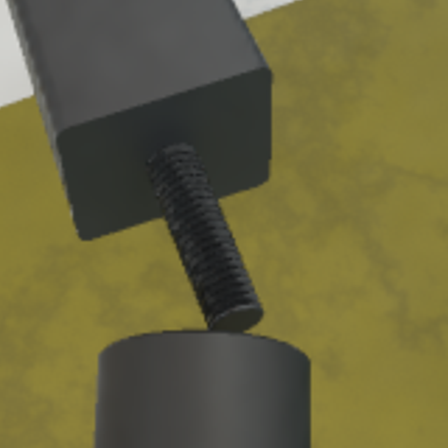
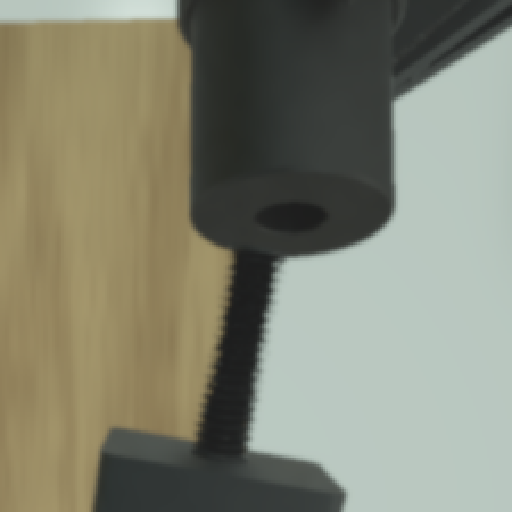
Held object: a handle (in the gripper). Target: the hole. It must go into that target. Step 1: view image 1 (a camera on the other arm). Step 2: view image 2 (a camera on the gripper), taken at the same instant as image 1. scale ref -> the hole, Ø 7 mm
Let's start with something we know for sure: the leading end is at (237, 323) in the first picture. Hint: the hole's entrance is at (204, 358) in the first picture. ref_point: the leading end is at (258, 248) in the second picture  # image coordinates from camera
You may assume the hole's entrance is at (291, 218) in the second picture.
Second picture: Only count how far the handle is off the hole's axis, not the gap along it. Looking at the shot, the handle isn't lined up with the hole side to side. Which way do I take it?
Right
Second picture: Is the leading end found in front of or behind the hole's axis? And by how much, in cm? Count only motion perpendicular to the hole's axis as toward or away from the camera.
In front, 0.36 cm
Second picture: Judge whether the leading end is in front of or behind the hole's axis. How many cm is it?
In front, 0.36 cm
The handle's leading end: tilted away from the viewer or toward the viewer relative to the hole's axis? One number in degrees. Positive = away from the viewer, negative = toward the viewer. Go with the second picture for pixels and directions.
-20
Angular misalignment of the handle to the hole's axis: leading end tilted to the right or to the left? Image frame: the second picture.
Right
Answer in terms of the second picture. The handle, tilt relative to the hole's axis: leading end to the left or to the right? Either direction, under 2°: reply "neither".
Right
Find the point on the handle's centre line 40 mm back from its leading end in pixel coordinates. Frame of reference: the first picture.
(114, 21)
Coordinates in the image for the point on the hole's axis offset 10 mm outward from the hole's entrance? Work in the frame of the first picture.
(206, 259)
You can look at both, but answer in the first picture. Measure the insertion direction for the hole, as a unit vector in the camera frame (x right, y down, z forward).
[-0.03, 0.93, -0.36]
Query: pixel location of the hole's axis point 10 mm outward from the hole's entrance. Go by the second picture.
(291, 315)
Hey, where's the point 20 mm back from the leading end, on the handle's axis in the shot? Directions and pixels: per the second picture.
(219, 453)
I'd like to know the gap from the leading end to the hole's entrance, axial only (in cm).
0.46 cm
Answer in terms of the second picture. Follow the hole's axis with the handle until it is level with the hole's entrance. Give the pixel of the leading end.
(258, 203)
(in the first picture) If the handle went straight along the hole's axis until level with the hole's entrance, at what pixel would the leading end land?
(236, 368)
